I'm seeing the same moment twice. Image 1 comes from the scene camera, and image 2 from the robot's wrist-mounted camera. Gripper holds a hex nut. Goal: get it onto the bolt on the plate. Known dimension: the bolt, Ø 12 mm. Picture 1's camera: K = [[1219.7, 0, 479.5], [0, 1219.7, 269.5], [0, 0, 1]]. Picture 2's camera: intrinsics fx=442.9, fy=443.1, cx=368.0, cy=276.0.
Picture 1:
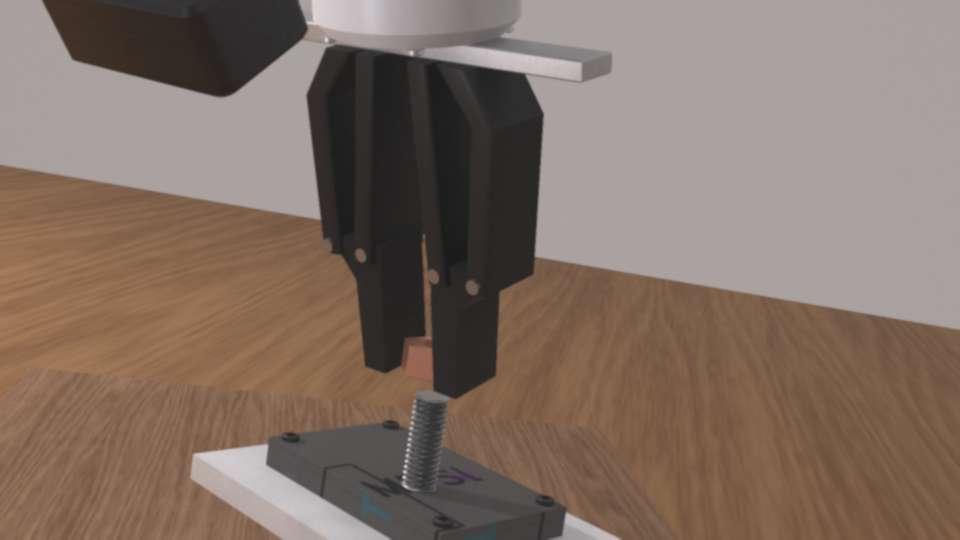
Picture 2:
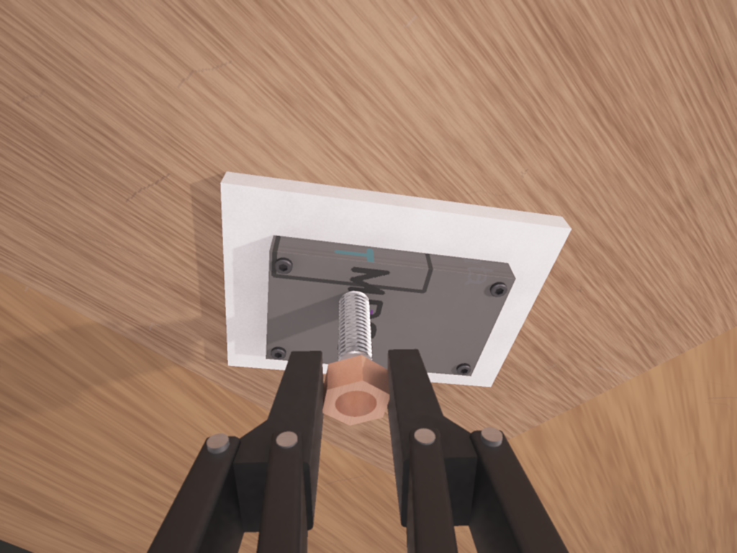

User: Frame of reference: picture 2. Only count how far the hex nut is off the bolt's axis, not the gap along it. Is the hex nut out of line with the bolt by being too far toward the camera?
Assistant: Yes
